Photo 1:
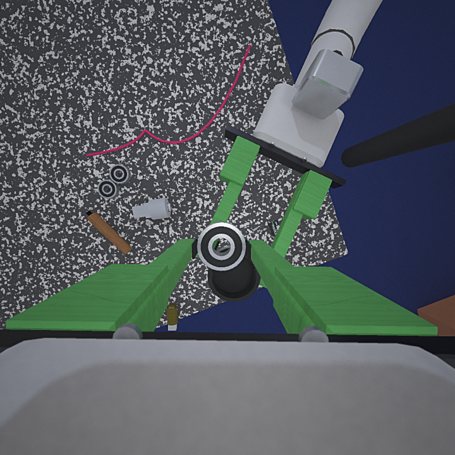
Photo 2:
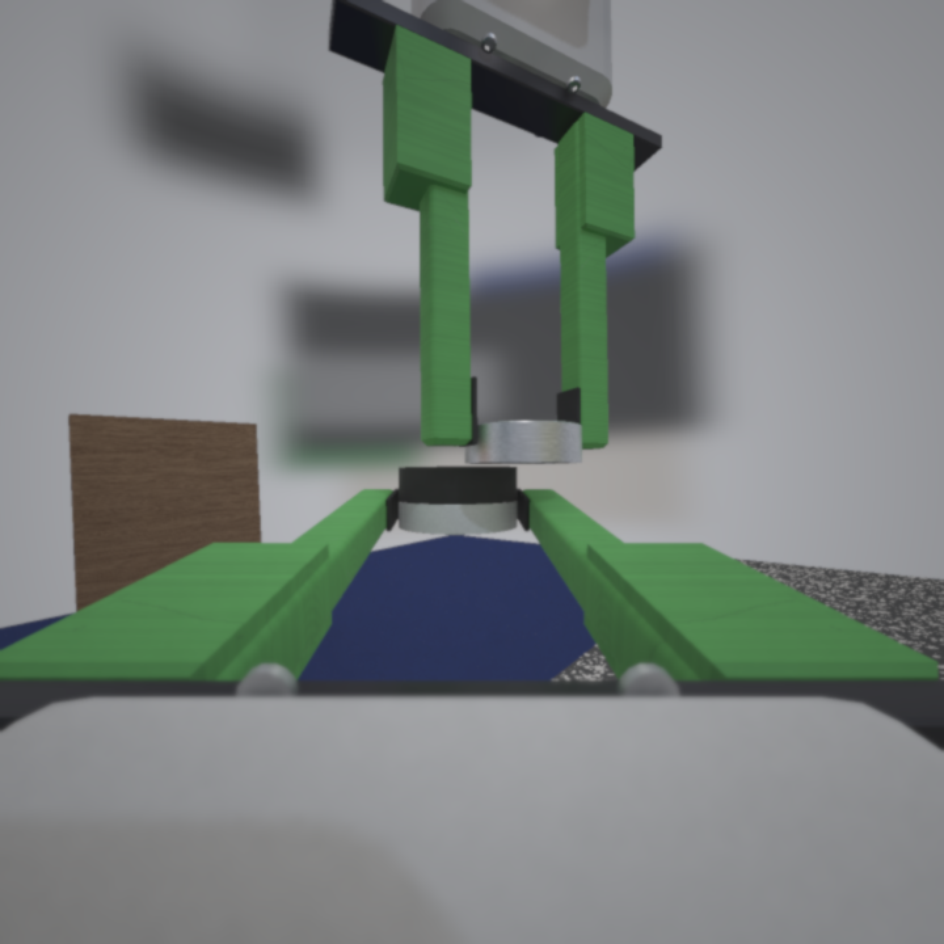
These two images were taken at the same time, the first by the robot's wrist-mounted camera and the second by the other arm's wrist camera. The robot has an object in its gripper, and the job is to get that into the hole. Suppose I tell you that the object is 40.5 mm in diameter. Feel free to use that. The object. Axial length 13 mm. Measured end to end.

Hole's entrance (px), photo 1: (233,276)
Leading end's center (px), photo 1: (221,244)
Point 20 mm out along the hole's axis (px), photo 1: (235,285)
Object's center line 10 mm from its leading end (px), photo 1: (221,246)
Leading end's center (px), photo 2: (522,463)
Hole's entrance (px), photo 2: (457,467)
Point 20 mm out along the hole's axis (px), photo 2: (457,418)
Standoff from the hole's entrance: 1.0 mm
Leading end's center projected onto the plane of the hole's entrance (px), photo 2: (522,465)
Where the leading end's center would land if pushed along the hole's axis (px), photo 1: (221,243)
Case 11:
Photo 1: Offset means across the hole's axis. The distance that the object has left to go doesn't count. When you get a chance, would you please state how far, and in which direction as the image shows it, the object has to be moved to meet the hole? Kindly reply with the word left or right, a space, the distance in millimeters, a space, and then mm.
right 8.0 mm
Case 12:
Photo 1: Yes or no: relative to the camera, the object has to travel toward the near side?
No
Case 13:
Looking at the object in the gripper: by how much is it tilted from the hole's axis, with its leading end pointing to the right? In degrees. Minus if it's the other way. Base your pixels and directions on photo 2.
0
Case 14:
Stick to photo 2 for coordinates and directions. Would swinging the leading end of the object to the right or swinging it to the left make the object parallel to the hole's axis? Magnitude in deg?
0°
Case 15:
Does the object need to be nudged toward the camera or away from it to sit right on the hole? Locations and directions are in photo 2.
Away from it
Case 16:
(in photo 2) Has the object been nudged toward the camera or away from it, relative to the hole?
Toward it
